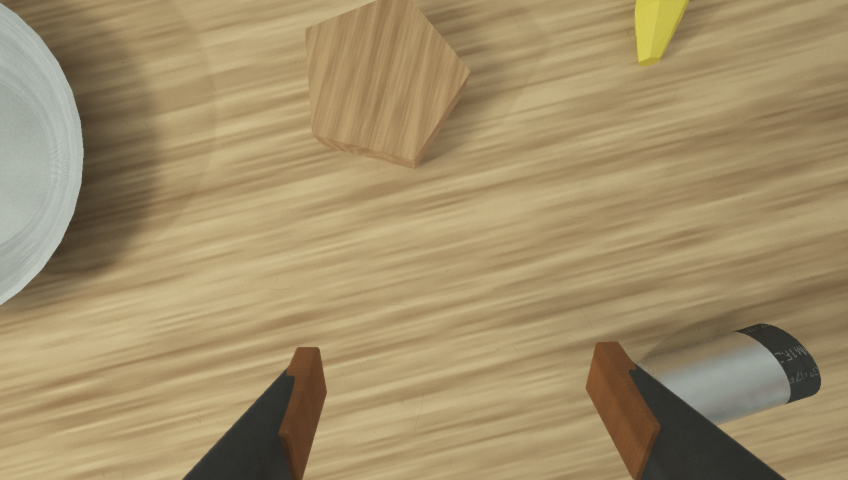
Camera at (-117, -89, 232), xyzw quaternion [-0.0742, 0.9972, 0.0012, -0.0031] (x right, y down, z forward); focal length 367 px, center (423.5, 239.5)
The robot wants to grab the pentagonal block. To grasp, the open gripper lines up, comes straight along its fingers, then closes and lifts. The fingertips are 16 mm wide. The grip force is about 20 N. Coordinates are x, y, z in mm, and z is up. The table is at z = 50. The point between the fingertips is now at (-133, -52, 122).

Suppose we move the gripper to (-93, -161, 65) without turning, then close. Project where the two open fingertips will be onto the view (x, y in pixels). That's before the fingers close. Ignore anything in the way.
(304, 76) and (480, 74)

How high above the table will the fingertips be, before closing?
15 mm

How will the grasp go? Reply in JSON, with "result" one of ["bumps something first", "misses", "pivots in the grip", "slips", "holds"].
{"result": "holds"}

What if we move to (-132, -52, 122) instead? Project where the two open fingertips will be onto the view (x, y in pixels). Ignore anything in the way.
(320, 369) and (586, 365)

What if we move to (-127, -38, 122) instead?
(297, 411) and (563, 407)

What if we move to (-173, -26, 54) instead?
(434, 384) and (598, 382)

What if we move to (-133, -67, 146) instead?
(305, 344) and (645, 339)

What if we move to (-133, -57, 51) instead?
(363, 309) and (525, 306)

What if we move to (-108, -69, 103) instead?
(273, 291) and (501, 287)

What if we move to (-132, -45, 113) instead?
(325, 379) and (569, 375)
